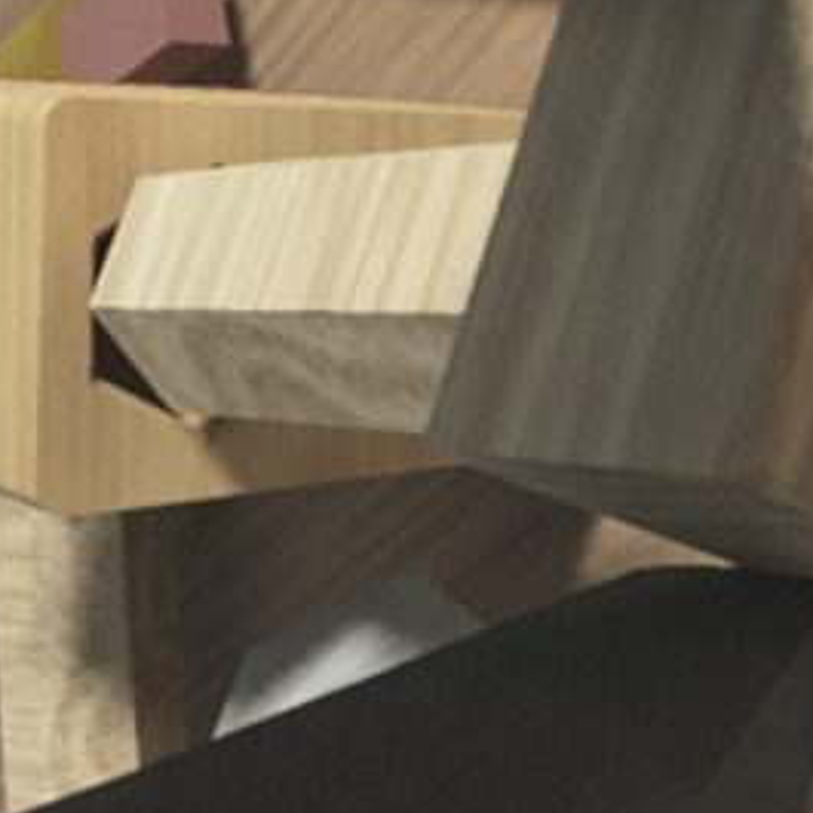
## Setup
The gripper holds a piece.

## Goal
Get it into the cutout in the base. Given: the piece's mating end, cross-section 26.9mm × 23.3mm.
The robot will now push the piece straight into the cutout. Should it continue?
Not yet. Tilt the piece's rear end 6 degrees down in the image, pivoting on its tip. Roll it 23 degrees counterclockwise, as seen from its rear end. Move the piece 2.0 mm down in the image and 2.3 mm farther from the camera. Then slide it straight in.
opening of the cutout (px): [213, 304]
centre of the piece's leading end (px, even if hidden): [213, 284]
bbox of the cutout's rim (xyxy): [99, 181, 317, 428]
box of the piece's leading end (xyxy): [102, 177, 313, 394]
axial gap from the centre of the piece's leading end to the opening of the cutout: 3.0 mm
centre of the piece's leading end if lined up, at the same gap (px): [228, 308]
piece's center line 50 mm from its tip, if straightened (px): [519, 352]
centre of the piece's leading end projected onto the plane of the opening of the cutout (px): [198, 281]
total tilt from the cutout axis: 7 degrees
